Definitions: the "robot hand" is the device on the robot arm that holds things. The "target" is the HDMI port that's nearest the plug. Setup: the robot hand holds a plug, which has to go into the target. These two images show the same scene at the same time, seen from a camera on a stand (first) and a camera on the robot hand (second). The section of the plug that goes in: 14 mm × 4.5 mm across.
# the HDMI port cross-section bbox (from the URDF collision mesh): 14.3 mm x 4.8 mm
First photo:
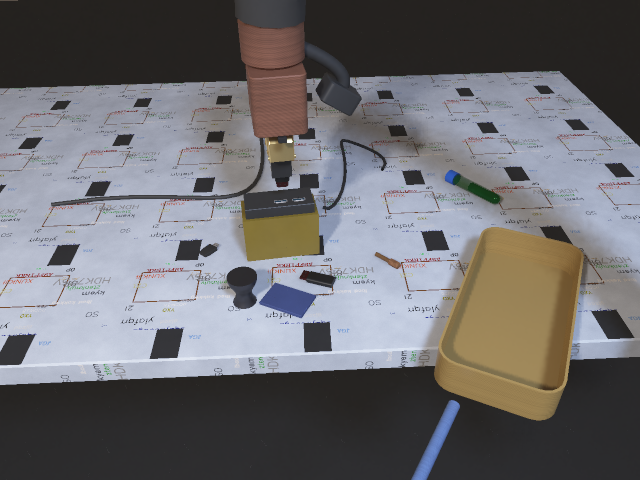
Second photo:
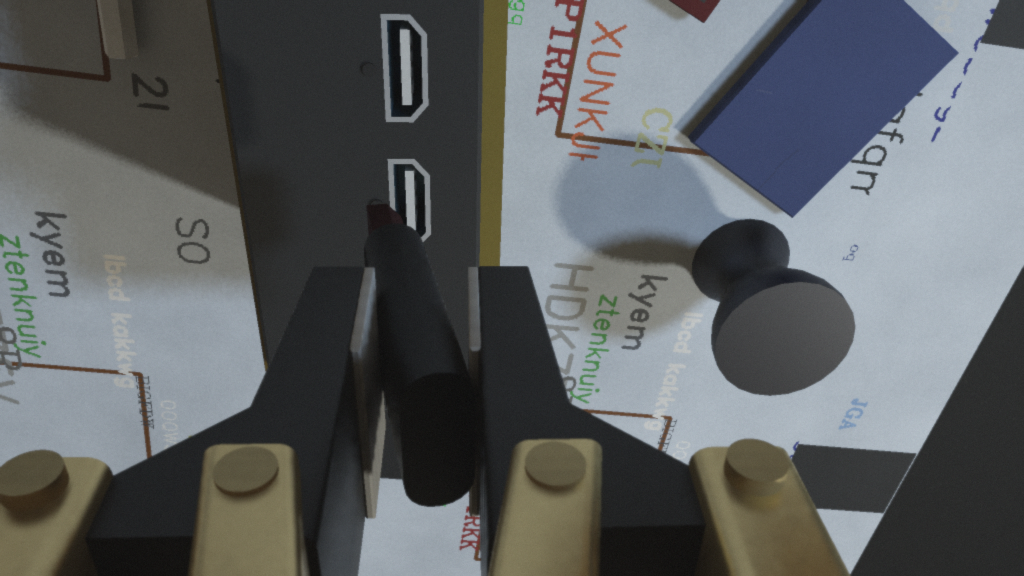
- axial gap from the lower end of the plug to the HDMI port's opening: 20.2 mm
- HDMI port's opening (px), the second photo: (410, 205)
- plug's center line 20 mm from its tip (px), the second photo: (407, 329)

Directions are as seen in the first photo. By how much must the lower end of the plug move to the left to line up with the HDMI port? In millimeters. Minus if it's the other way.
3.3

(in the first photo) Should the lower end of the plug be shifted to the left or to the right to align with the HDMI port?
left

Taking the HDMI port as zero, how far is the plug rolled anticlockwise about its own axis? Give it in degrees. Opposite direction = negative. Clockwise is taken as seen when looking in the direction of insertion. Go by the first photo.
0
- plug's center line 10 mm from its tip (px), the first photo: (282, 179)
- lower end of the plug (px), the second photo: (386, 249)
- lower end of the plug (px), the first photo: (282, 185)

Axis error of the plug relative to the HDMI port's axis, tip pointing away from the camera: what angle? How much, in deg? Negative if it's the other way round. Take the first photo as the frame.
11

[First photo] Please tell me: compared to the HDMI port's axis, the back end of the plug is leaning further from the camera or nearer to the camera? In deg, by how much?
11° nearer
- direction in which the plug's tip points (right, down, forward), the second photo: [-0.25, -0.51, 0.82]
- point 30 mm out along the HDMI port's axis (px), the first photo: (279, 179)
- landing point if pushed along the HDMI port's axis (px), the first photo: (283, 200)

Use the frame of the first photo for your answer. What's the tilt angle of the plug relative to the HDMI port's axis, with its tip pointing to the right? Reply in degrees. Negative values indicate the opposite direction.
-2

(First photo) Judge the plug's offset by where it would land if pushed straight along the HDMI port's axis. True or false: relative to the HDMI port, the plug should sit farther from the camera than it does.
False

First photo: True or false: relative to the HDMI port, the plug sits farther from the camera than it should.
True
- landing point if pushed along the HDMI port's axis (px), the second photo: (395, 185)
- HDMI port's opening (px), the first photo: (280, 201)
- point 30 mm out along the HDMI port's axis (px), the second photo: (398, 310)

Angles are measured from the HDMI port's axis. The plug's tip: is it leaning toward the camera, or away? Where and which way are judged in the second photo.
away

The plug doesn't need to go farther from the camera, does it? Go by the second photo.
Yes, it does.

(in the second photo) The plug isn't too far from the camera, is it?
No, it isn't.
